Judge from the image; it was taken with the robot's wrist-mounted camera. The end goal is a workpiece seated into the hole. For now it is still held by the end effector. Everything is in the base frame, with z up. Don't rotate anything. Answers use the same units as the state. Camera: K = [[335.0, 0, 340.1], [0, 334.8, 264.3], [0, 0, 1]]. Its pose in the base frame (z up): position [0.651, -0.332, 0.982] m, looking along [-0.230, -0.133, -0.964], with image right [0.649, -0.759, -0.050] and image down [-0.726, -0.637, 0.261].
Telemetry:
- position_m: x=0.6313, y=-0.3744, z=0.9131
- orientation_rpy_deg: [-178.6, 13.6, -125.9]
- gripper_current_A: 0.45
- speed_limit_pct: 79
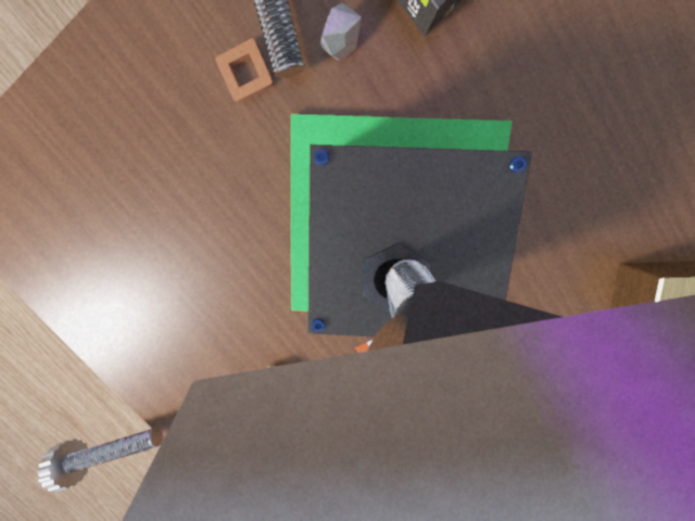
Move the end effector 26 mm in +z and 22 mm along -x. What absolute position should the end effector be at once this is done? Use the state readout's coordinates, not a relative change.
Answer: x=0.6093, y=-0.3744, z=0.9391

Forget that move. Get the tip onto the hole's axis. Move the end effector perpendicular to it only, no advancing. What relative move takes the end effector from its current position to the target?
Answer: x=-0.0043, y=0.0029, z=0.0000
